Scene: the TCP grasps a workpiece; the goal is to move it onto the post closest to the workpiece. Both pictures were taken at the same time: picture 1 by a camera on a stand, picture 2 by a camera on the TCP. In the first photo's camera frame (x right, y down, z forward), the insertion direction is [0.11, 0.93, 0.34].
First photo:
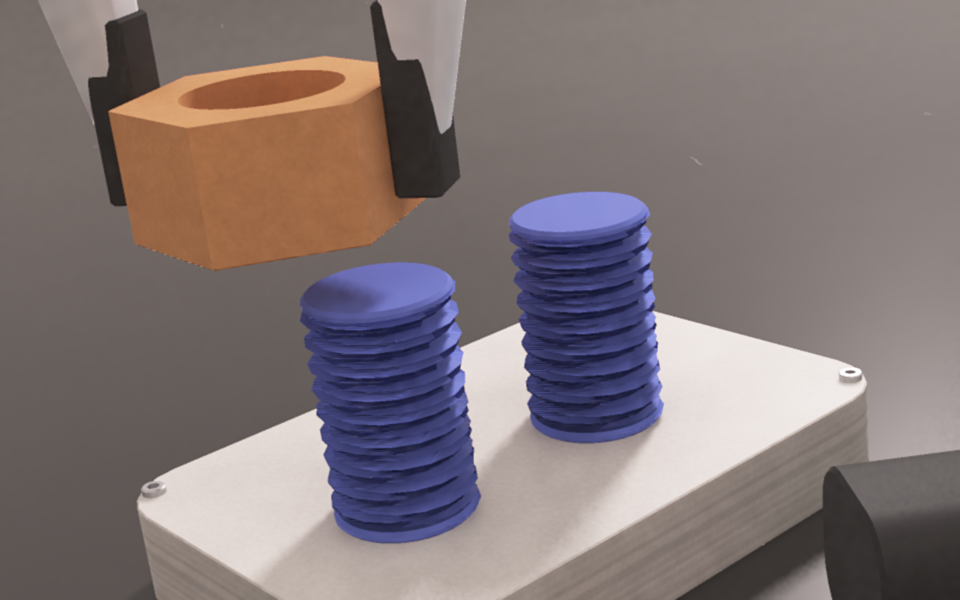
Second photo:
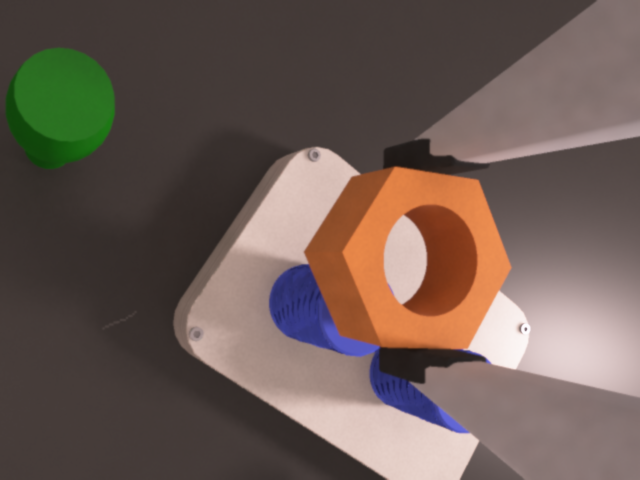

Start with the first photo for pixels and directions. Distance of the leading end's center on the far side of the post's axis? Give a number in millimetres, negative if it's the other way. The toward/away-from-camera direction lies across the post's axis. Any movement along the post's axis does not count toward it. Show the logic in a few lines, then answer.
The first photo: leading end at (283, 221), post at (375, 286)
The second photo: leading end at (385, 259), post at (359, 311)
Let g be the gap along the axis, d the offset away from the first photo's camera, and s the offset to the right in the first photo
s ≈ -12.2 mm
In the first photo it looks 11.7 mm out along the axis: 0.95 g + 0.32 d + 0.01 s = 11.7
In the second photo it looks 3.9 mm out along the axis: 0.48 g + 0.73 d + 0.48 s = 3.9
Solving: g = 10.2 mm, d = 6.7 mm
Answer: +6.7
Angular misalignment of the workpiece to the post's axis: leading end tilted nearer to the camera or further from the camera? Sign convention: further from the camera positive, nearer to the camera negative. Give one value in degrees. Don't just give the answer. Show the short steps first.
Leading end at (283, 221)
20 mm back along its center line: (262, 91)
If it were straight, that would be at (262, 91)
The difference has a component of 0.0 px further from the camera
At about 1.33 px/mm, that's 0.0 / 1.33 = 0.0 mm
Its tail end leans asin(0.0 / 20) = 0° that way
Answer: 0
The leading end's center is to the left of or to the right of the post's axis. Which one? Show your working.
Leading end at (283, 221), post at (375, 286)
Gap along the axis ≈ 10.1 mm
Pushed straight on, it lands at (293, 284)
Its miss has a component of 80.9 px to the left
Scale that way ≈ 6.64 px/mm
Offset = 80.9 / 6.64 = 12.2 mm
Answer: left
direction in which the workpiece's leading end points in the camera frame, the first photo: [0.11, 0.93, 0.34]
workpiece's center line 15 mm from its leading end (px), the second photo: (418, 260)
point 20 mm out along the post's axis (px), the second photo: (400, 319)
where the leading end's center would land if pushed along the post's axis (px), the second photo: (365, 258)
